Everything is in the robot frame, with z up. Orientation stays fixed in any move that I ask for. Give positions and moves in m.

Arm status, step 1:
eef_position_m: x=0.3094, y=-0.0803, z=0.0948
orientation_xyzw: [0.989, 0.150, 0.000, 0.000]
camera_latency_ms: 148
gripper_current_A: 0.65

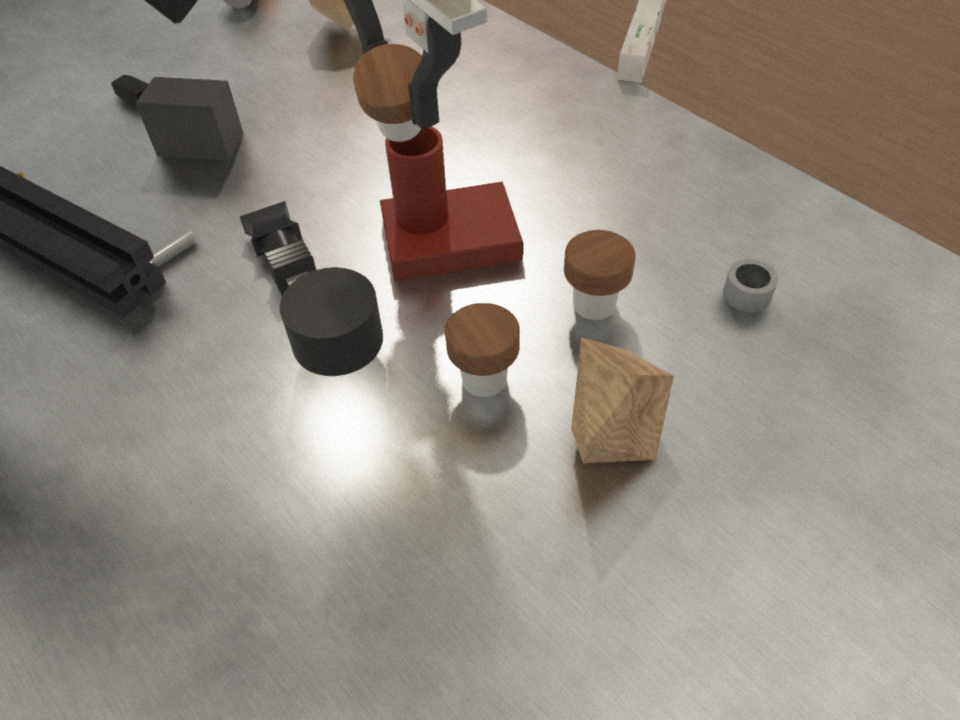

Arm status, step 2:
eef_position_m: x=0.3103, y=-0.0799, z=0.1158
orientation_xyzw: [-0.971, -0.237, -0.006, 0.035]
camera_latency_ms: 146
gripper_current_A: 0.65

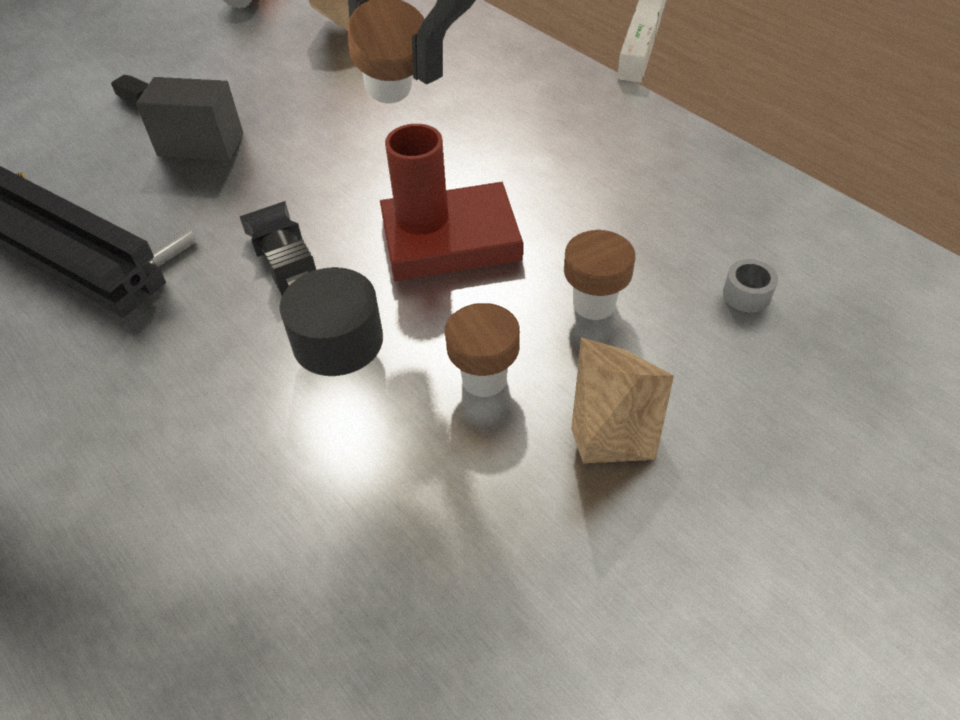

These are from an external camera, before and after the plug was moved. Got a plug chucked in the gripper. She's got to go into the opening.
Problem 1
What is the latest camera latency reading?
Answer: 146 ms
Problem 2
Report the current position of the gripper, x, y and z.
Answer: x=0.3103, y=-0.0799, z=0.1158
